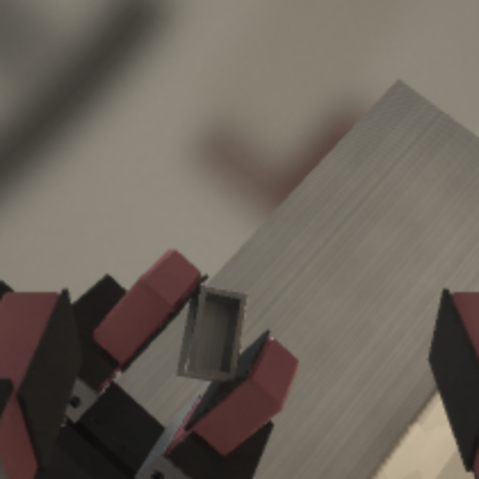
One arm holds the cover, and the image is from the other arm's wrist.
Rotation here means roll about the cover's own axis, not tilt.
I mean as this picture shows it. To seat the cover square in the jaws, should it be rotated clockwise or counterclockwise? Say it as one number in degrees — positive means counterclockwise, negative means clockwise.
-30.7
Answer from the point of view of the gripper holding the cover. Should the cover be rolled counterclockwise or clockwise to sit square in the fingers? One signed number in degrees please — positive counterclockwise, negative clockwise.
30.7
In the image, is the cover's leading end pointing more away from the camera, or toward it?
toward
